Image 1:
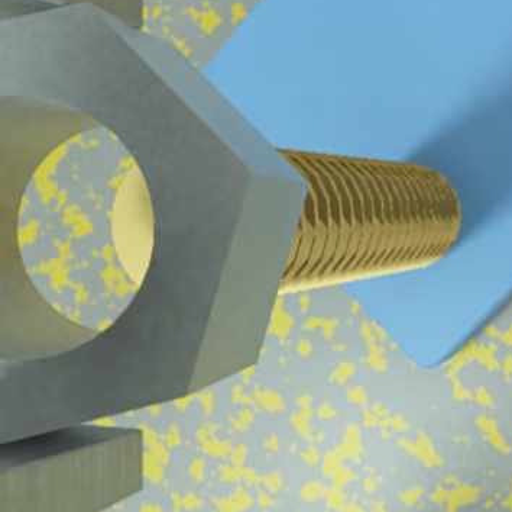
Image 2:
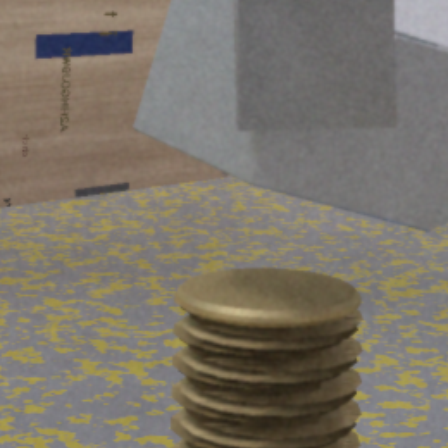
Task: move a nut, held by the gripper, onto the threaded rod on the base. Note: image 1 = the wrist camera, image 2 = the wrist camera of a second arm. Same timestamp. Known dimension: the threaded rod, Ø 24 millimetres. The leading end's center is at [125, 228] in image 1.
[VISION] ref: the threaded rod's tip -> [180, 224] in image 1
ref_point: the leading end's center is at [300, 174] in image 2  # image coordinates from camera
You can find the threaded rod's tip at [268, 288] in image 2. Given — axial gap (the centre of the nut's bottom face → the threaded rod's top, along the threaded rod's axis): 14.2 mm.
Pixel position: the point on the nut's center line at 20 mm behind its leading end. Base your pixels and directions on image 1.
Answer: [20, 228]

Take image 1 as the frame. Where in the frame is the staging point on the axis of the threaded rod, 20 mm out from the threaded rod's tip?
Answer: [59, 229]

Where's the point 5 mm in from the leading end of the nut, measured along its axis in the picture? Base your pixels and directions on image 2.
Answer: [311, 136]

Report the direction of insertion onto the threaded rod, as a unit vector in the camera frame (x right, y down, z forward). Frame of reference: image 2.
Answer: [-0.03, 1.00, -0.06]

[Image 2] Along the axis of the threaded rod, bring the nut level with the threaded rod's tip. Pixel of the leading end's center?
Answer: [297, 289]

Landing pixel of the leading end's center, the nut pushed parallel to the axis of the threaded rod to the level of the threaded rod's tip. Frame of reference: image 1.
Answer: [203, 225]

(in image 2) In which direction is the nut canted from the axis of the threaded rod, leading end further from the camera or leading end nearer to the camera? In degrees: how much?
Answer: Nearer, 2.0°

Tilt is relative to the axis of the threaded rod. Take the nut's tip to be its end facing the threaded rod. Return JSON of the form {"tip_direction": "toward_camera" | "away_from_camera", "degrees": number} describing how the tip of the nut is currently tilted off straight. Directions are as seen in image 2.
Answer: {"tip_direction": "toward_camera", "degrees": 2.0}

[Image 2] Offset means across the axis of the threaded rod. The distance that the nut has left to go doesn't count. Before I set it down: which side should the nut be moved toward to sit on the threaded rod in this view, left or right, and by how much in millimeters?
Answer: Left, 4 millimeters

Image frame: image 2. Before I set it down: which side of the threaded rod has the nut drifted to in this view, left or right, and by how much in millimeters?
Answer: Right, 4 millimeters

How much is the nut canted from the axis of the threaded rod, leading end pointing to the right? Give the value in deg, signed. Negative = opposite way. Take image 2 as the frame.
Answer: -15.0
